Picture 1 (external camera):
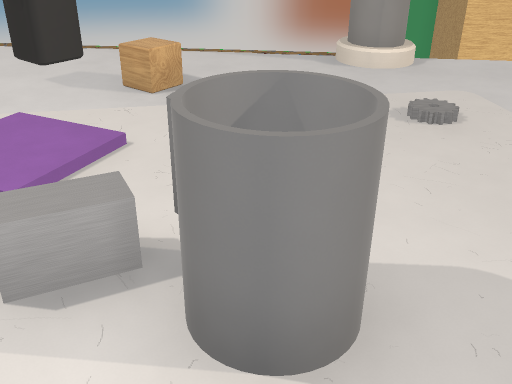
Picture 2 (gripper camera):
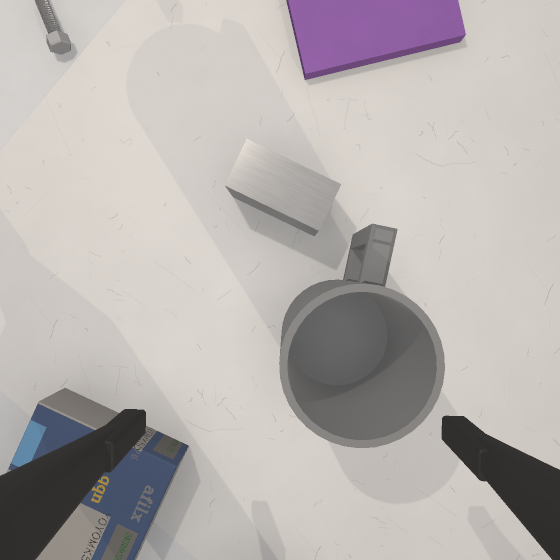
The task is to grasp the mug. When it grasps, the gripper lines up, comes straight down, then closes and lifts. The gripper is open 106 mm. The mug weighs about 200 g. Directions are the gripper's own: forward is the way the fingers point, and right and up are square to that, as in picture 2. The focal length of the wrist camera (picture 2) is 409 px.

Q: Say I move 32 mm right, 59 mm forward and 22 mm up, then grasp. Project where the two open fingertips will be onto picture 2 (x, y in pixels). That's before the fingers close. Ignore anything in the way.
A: [248, 336] and [461, 340]

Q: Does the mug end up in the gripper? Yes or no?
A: Yes
